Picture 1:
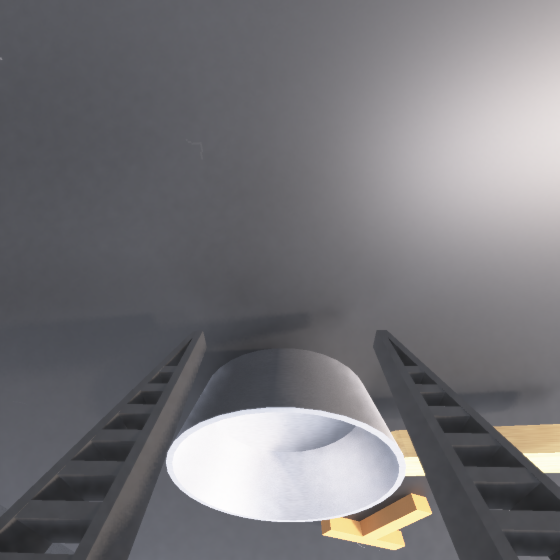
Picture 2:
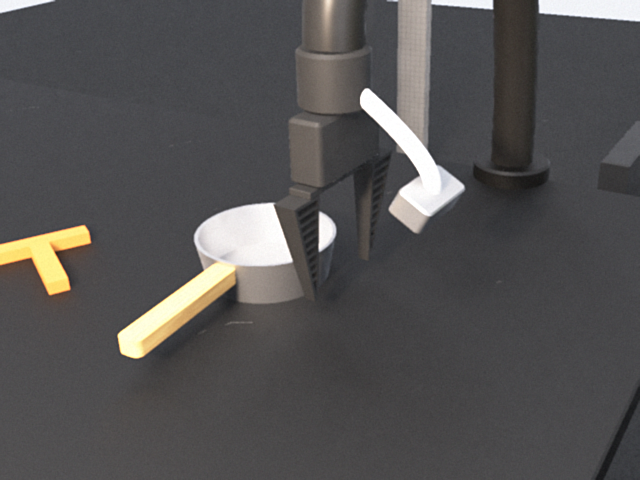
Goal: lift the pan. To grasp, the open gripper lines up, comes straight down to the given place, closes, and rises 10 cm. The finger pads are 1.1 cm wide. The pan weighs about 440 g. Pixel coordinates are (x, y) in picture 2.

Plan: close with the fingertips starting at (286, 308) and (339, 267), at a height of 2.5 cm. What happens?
The fingers miss it, and close on air.
